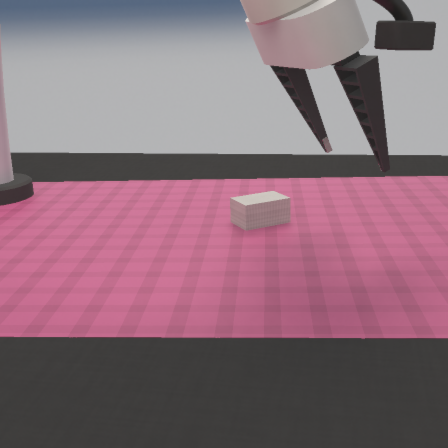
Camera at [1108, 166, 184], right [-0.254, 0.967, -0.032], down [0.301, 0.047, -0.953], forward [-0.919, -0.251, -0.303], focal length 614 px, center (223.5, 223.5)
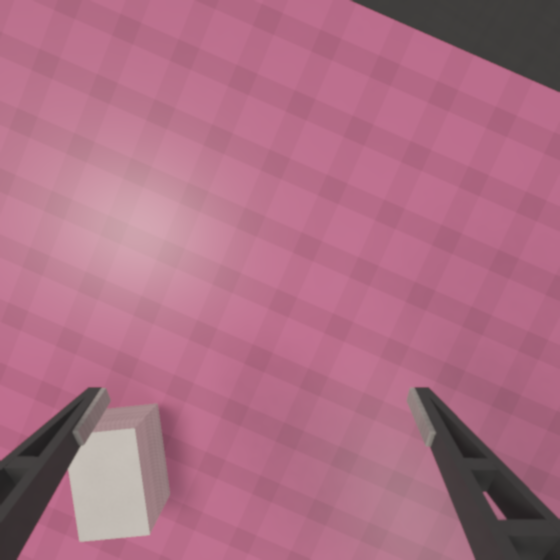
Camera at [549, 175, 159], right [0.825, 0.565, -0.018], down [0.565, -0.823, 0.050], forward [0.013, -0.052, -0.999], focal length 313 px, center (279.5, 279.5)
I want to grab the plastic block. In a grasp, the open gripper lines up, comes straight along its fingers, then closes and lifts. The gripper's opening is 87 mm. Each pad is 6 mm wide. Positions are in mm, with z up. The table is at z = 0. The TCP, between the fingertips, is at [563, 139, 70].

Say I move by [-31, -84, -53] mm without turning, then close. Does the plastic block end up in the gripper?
Yes.

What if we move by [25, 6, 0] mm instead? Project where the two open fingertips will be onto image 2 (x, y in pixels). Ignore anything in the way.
[191, 423] and [491, 424]

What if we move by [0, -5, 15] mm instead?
[64, 435] and [417, 436]

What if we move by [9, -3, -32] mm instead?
[169, 378] and [390, 378]

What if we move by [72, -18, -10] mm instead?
[277, 546] and [543, 549]

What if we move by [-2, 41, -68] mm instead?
[225, 270] and [398, 269]

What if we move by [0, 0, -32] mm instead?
[154, 360] and [375, 360]

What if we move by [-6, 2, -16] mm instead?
[125, 361] and [378, 360]
